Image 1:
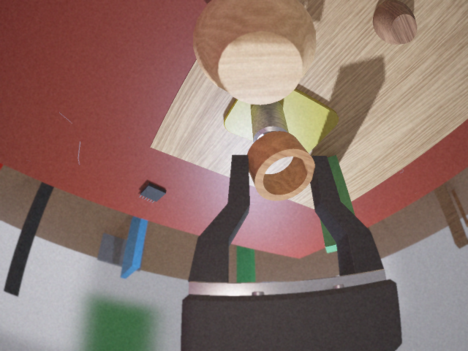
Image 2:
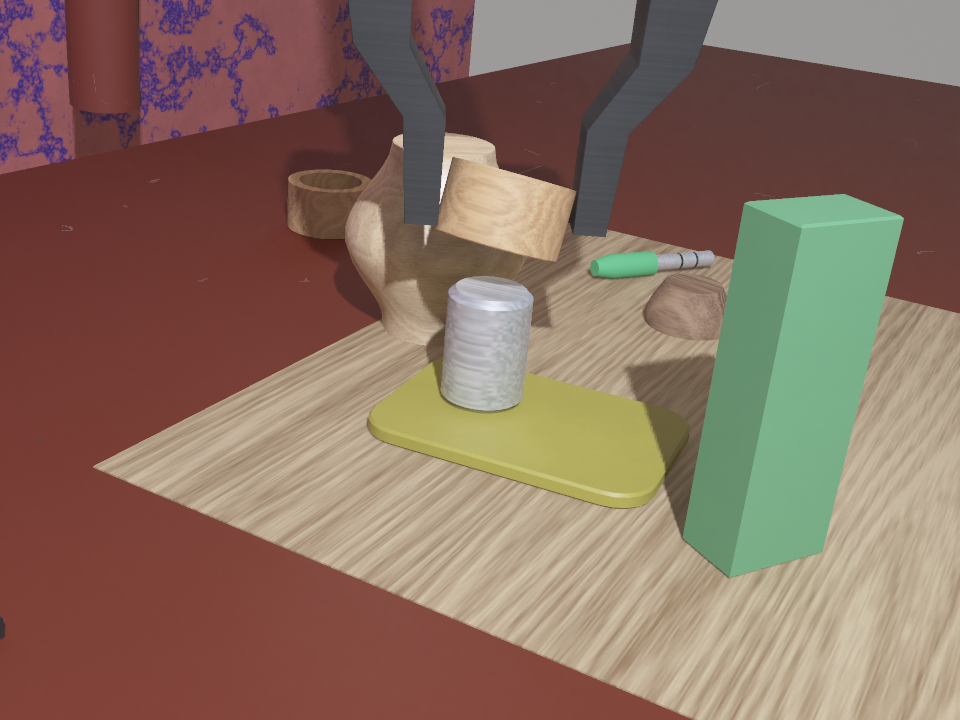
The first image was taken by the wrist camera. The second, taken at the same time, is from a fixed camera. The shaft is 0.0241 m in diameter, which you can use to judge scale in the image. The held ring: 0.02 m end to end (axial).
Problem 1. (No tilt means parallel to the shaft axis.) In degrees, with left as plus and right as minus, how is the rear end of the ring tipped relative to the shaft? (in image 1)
-14°
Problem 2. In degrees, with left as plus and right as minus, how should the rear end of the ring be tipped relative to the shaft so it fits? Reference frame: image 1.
+14°
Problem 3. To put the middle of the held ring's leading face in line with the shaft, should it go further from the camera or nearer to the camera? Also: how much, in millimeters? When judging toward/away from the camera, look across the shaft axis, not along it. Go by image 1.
further, 0.4 mm
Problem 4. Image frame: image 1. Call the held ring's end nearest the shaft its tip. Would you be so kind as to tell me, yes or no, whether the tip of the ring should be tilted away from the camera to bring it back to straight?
No
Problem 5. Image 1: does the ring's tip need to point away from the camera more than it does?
no
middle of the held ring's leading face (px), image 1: [274, 156]
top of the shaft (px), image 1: [272, 142]
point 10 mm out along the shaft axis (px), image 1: [273, 154]
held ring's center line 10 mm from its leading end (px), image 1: [279, 166]
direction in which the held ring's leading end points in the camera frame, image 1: [-0.20, -0.60, 0.77]
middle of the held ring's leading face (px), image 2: [495, 245]
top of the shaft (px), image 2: [491, 288]
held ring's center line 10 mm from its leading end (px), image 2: [504, 209]
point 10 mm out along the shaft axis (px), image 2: [494, 254]
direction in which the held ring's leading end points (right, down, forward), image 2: [-0.27, 0.95, 0.15]
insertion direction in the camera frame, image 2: [-0.08, 0.91, 0.40]
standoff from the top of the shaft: 12.6 mm
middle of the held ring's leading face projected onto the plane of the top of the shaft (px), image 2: [491, 287]
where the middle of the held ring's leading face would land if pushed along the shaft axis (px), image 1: [271, 142]
